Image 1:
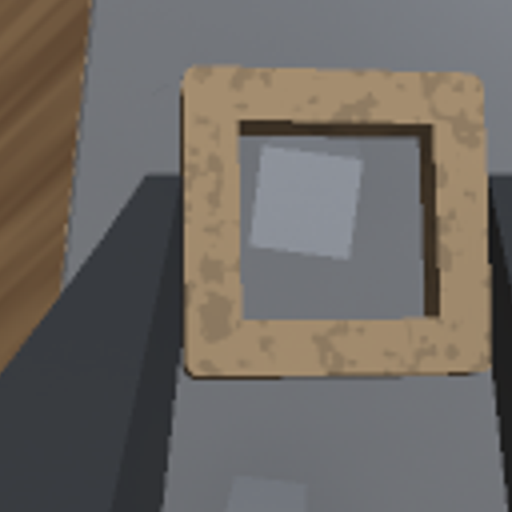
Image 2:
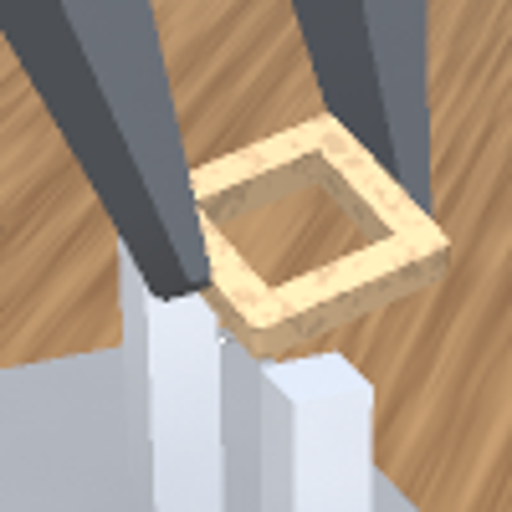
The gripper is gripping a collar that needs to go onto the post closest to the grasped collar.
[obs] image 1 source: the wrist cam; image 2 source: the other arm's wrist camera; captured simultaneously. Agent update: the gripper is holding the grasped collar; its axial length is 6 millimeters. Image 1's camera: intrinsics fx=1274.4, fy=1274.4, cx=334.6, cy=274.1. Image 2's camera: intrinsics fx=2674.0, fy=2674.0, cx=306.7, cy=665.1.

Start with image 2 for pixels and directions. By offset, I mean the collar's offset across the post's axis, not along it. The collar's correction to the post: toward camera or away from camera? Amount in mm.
Away from camera, 1 mm.

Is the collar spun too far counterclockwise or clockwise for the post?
Counterclockwise

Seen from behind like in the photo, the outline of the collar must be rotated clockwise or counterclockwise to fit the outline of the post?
clockwise

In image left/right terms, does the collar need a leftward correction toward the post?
No

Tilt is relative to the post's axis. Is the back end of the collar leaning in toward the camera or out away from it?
toward

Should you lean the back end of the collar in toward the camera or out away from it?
away
